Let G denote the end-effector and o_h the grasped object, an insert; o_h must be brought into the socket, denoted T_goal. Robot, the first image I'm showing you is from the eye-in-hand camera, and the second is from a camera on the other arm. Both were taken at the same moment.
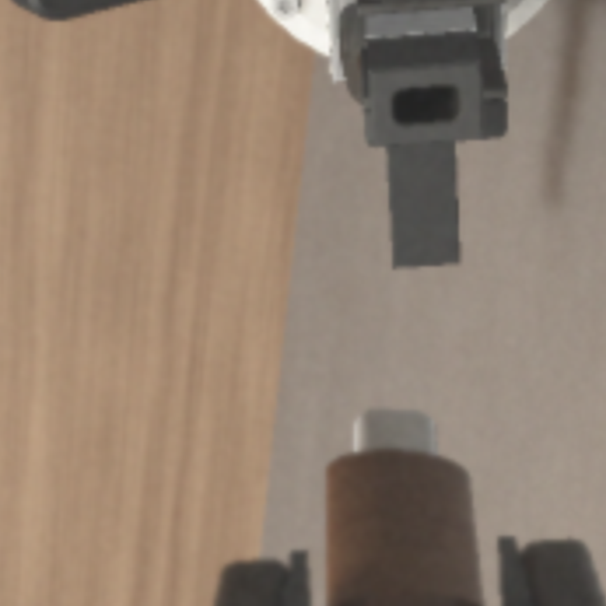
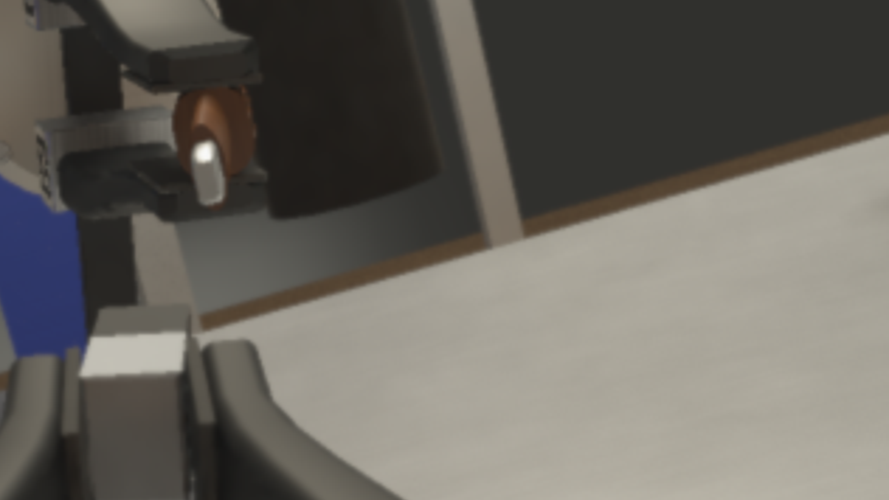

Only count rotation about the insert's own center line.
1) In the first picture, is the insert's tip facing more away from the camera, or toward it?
Away

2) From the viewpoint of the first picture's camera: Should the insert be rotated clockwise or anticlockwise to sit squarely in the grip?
Anticlockwise
